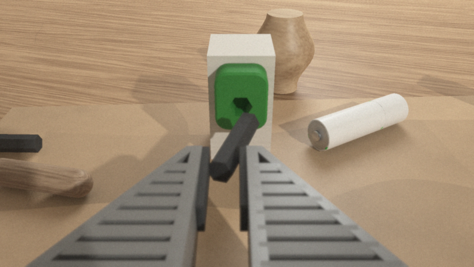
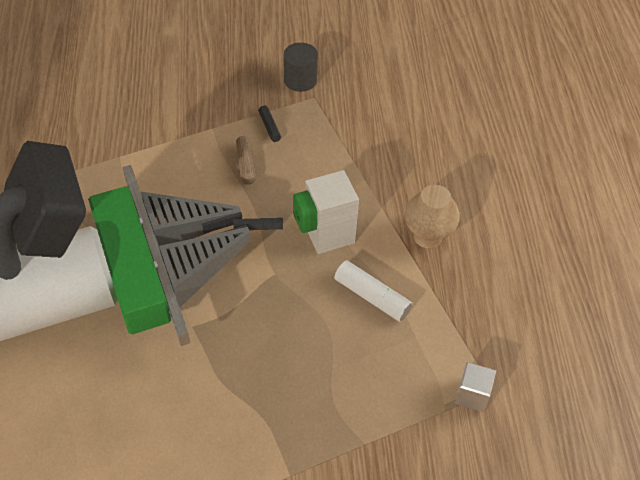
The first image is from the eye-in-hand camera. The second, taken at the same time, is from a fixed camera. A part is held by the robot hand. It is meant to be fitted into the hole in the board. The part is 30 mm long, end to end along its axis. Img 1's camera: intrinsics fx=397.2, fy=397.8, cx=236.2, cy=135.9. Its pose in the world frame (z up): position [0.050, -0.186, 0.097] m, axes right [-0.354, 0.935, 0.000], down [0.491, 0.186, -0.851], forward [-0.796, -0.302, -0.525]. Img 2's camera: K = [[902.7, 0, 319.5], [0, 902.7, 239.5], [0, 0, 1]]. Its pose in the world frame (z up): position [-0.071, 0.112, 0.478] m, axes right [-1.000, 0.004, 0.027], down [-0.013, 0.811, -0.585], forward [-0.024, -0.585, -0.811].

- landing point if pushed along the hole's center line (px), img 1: [247, 107]
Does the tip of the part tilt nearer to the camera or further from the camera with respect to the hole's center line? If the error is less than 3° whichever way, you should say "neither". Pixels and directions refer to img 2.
nearer
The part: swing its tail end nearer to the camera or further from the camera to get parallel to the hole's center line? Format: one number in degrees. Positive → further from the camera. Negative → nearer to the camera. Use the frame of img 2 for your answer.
-9.6
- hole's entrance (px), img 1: [240, 106]
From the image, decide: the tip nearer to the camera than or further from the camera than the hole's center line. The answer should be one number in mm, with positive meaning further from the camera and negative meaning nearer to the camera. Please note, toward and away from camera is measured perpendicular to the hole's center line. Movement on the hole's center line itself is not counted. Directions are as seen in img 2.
-1.4
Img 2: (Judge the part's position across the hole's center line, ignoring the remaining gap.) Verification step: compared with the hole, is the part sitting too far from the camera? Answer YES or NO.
NO
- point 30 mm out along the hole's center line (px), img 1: [241, 153]
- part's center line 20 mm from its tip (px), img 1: [230, 152]
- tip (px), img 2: [282, 223]
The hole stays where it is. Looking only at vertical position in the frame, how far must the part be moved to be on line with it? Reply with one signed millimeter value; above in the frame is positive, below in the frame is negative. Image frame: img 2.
+2.3 mm
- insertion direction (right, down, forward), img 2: [0.93, -0.28, 0.23]
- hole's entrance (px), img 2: [297, 215]
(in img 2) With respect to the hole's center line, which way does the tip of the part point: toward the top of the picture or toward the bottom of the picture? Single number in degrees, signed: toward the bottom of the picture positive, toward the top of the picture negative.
14.2
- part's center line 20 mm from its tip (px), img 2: [250, 224]
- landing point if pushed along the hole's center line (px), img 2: [299, 218]
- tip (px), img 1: [248, 121]
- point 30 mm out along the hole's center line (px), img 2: [251, 228]
